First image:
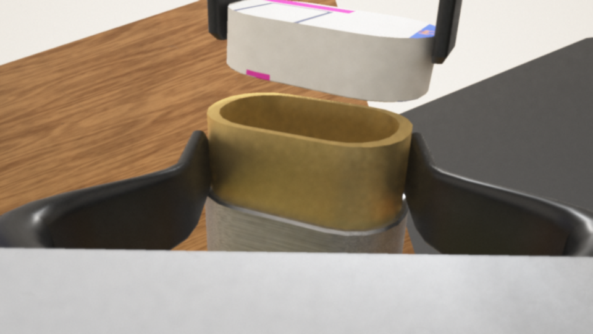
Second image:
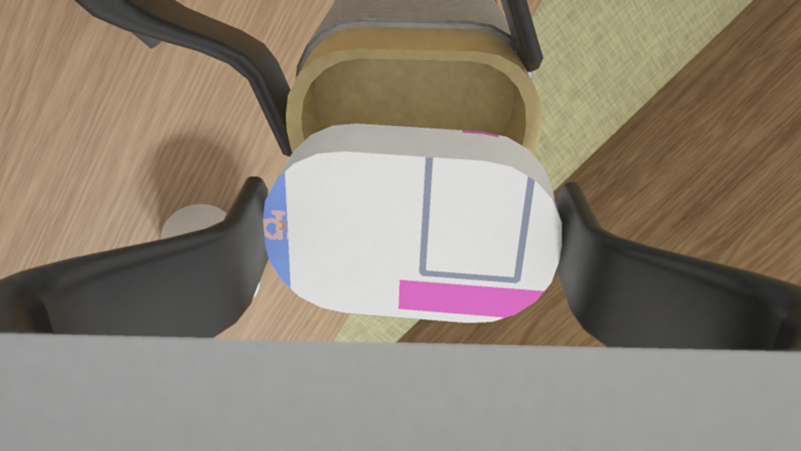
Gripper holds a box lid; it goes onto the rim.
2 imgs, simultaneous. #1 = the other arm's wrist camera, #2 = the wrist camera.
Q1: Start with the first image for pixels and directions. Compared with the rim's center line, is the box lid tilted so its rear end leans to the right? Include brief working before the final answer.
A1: Leading end at x=325, y=73
10 mm back along its center line: x=330, y=33
If it were straight, that would be at x=327, y=32
The difference has a component of 2.4 px to the right
At about 4.09 px/mm, that's 2.4 / 4.09 = 0.6 mm
Its rear end leans asin(0.6 / 10) = 3° that way, so its leading end points to the left
So: yes
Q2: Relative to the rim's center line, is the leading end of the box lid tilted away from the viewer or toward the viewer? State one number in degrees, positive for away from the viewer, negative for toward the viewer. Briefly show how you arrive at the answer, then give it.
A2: If it were straight, the box lid would be seen about 76° from end-on
It's seen about 75° from end-on
Its rear end leans 76 - 75 = 1° toward the viewer, so its leading end points away from the viewer
So: +1
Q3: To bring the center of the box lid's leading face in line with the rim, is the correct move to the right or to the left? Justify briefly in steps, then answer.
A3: Leading end at x=325, y=73, rim at x=307, y=115
Gap along the axis ≈ 7.2 mm
Pushed straight on, it lands at x=324, y=100
Its miss has a component of 15.9 px to the right
Scale that way ≈ 4.04 px/mm
Offset = 15.9 / 4.04 = 3.9 mm
So: left
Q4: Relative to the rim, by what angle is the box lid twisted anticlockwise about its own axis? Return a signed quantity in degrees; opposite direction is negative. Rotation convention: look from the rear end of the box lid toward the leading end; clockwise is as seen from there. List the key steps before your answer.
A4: Across its leading end, its midline runs from x=237, y=55 to x=426, y=93
Matched to the rim, that would run from x=236, y=55 to x=427, y=93
So it's rolled about 1° clockwise
So: -1
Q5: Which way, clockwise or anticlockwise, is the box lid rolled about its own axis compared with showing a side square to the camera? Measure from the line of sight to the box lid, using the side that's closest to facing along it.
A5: clockwise
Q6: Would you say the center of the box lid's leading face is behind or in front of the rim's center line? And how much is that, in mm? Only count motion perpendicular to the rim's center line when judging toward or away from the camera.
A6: 12.9 mm behind
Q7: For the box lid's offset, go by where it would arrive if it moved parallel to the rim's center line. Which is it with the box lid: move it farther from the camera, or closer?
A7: Move it closer to the camera, 12.9 mm.
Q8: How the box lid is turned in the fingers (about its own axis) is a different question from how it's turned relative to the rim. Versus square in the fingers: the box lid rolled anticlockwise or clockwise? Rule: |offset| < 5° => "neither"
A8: neither
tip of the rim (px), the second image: x=413, y=126
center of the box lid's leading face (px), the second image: x=415, y=206
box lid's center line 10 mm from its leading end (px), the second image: x=411, y=231
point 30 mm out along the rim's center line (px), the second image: x=411, y=193
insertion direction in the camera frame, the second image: [0.02, -0.47, 0.88]
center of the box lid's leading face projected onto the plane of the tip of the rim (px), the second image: x=415, y=190
